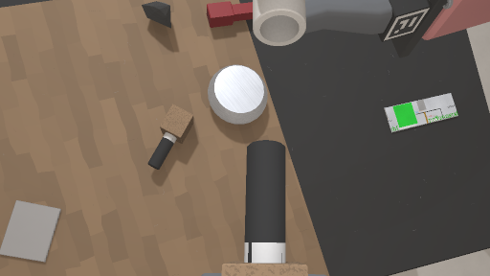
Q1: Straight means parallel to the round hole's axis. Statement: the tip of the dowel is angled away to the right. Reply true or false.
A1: true

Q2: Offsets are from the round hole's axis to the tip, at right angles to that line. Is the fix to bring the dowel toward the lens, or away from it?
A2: Toward the lens, 2.1 mm.

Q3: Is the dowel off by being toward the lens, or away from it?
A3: Away from the lens, 2.1 mm.

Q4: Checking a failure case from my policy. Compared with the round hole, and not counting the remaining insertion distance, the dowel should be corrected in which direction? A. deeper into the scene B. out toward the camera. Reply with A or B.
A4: B

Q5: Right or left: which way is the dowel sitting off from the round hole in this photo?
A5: left

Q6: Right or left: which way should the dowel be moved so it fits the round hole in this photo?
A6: right
